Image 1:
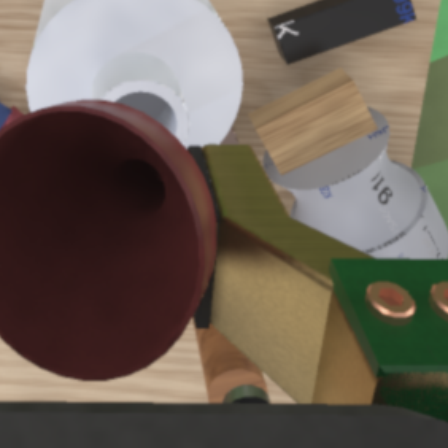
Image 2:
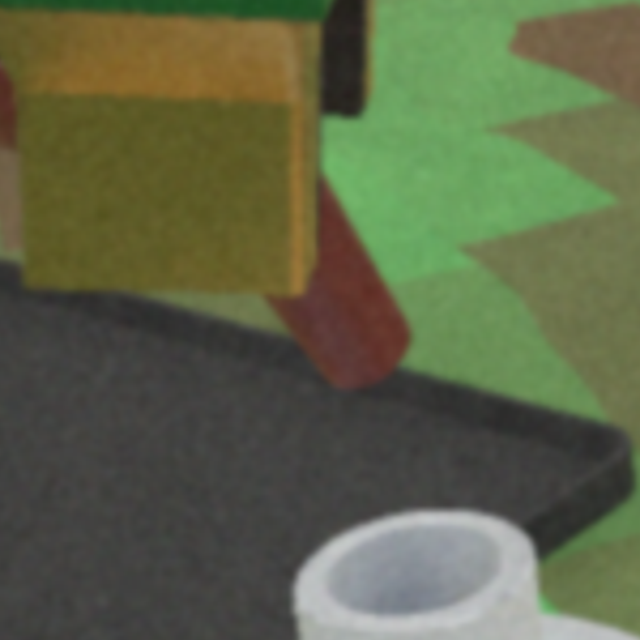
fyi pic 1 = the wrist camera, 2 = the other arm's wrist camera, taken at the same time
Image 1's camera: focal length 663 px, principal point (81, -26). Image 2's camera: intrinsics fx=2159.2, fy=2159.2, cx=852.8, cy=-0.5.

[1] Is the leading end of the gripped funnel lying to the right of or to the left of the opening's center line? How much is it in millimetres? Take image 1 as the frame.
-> right, 5.5 mm
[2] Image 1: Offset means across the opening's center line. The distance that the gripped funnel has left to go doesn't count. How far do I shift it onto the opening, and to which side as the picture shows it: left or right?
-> 5.5 mm to the left
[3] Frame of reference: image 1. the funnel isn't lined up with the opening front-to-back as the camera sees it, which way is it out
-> forward, toward the camera
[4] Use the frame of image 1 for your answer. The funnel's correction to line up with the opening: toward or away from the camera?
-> Away
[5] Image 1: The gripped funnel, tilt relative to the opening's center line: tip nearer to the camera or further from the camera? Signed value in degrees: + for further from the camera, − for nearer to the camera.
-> 22
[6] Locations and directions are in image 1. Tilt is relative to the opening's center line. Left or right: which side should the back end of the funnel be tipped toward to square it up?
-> Right
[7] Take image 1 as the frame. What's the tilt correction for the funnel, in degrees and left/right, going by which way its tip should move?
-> 16° left
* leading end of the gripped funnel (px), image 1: (169, 162)
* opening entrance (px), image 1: (140, 125)
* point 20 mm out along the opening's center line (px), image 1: (146, 163)
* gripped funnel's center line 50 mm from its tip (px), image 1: (99, 218)
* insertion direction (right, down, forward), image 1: [0.01, -0.24, 0.97]
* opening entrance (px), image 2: (415, 568)
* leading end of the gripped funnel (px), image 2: (368, 350)
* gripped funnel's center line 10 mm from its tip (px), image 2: (328, 291)
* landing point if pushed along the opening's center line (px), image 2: (391, 548)
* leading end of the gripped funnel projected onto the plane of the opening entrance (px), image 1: (158, 115)
